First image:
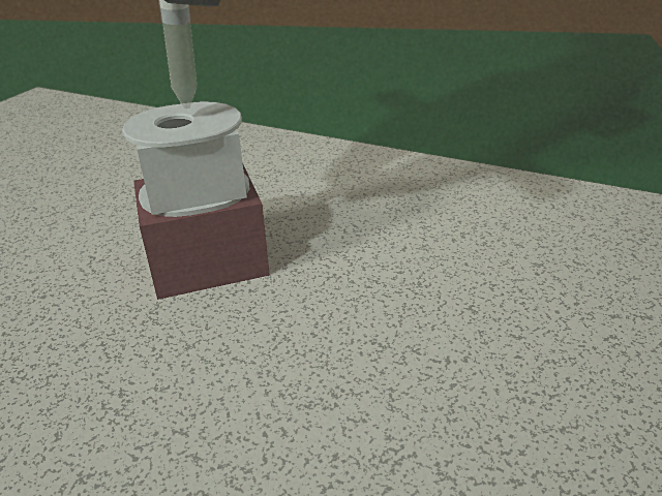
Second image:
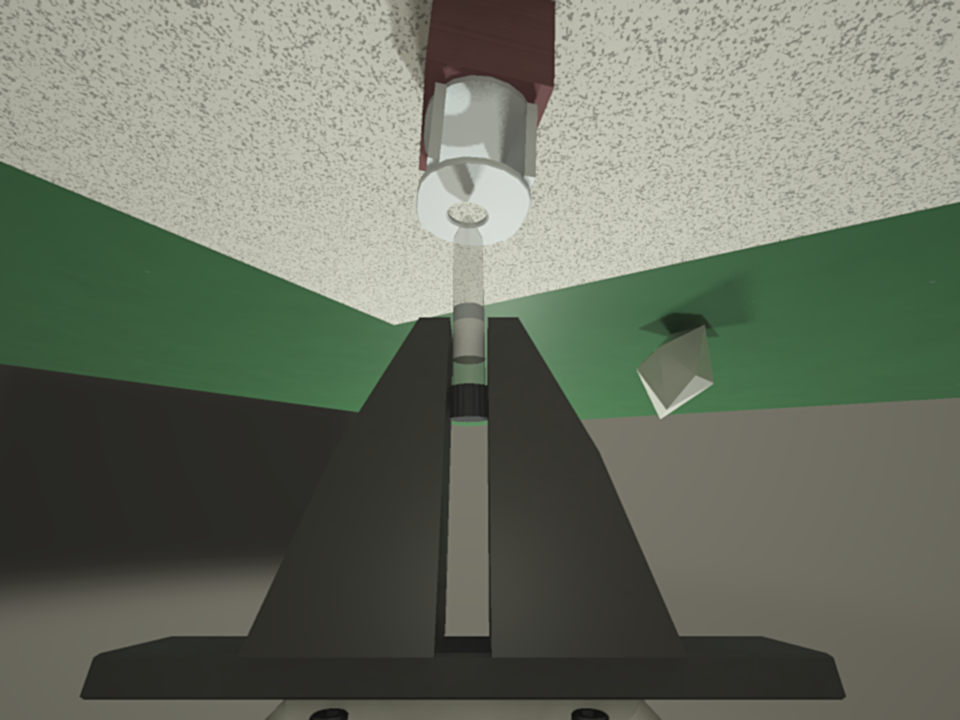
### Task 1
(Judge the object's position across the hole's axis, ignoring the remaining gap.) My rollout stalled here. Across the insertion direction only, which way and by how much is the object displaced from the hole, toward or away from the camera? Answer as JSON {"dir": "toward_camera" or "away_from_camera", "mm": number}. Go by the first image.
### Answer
{"dir": "away_from_camera", "mm": 0.6}
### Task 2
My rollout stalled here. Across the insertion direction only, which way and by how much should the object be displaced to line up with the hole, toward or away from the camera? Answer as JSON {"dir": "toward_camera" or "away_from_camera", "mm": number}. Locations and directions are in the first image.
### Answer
{"dir": "toward_camera", "mm": 0.6}
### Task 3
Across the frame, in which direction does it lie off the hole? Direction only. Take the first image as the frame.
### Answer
right
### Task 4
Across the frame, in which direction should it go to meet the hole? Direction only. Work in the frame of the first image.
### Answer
left
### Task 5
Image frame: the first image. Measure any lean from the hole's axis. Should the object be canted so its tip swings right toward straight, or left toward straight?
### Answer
Right
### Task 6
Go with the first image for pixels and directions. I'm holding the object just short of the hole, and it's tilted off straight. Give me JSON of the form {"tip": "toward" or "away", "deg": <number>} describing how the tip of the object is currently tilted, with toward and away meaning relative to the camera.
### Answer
{"tip": "away", "deg": 4}
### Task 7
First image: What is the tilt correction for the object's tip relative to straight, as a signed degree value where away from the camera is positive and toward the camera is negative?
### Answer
-4°
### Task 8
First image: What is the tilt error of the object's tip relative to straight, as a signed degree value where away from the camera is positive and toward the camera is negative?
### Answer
+4°
